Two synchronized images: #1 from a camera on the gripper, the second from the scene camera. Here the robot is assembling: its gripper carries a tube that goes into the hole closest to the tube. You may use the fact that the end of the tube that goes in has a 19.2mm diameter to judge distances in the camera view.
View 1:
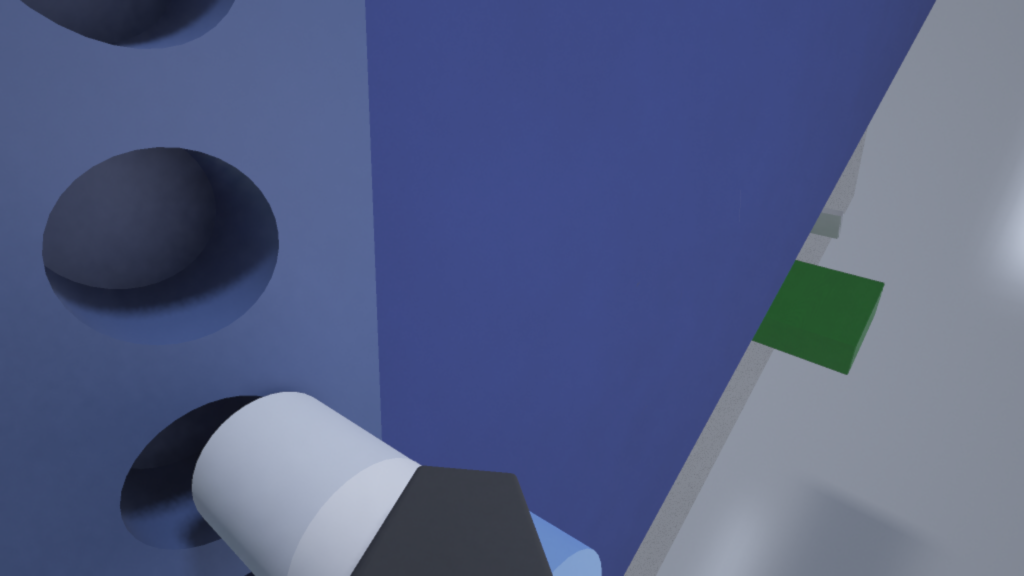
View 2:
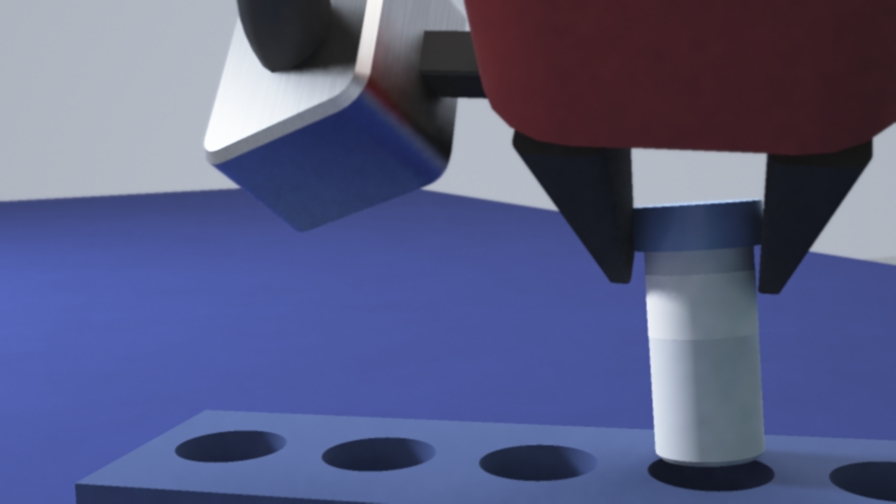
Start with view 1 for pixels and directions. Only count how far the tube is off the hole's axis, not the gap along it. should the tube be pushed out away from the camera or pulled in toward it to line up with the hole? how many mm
pulled in toward the camera, 1 mm

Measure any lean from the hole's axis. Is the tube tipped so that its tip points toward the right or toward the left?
Its tip points toward the left.

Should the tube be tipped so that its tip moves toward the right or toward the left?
Its tip should move toward the right.

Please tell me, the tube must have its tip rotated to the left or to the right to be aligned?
To the right.

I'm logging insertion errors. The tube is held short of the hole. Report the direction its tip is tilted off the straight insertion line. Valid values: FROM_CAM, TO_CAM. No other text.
FROM_CAM

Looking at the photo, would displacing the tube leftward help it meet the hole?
Yes
